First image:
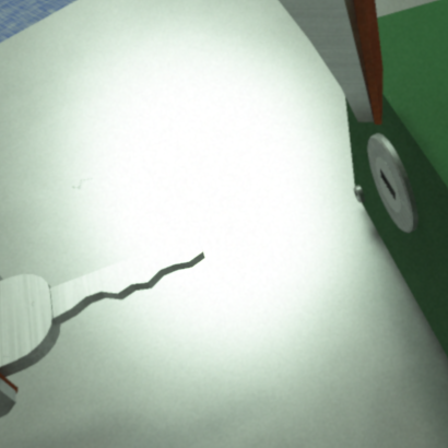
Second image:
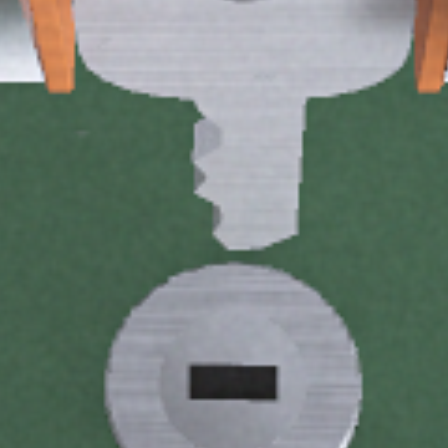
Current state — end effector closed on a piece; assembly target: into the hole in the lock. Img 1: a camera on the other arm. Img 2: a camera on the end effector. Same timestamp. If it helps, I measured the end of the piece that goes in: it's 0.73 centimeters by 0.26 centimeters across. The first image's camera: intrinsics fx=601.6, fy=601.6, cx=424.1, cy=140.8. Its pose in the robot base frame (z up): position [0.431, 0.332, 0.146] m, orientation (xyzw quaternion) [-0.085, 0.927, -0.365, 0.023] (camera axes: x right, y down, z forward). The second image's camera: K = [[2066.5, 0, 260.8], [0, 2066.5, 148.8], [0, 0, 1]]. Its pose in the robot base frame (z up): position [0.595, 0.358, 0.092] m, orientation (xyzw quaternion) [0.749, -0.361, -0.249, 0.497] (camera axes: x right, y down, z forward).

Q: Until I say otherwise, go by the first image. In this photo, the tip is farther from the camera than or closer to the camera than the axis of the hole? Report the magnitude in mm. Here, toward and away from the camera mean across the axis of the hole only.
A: Farther, 0.1 mm
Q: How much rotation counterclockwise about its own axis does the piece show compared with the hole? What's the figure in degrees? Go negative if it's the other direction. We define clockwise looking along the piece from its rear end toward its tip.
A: 1
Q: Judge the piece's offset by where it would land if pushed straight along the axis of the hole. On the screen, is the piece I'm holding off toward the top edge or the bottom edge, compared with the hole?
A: top
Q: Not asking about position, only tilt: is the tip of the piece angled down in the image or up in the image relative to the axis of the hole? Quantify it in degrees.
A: 0 degrees
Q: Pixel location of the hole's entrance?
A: (388, 184)
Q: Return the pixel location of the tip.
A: (203, 250)
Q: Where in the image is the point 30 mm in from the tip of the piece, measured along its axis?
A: (40, 312)
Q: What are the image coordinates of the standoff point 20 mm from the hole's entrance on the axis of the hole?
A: (303, 217)
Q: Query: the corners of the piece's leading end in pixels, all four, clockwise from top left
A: (200, 242), (203, 250), (206, 258), (202, 250)
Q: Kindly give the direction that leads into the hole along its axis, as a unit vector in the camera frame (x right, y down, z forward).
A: [0.89, -0.33, 0.33]
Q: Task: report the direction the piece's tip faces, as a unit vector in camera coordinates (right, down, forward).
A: [0.89, -0.33, 0.33]
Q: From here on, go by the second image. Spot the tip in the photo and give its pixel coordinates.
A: (243, 231)
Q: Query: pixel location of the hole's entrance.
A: (233, 382)
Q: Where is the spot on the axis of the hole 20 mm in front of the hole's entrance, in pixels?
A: (231, 313)
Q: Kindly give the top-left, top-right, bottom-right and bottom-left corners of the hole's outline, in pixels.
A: (189, 364), (277, 365), (277, 400), (188, 399)
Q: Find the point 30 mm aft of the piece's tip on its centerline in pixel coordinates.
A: (244, 52)
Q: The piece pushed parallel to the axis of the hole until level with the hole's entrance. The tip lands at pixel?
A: (244, 388)
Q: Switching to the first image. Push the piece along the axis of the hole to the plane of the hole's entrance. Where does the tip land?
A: (386, 180)
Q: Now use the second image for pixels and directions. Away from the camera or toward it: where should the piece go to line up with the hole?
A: Away from it
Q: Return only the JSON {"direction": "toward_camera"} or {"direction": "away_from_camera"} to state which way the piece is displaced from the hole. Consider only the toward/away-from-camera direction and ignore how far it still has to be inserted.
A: {"direction": "toward_camera"}
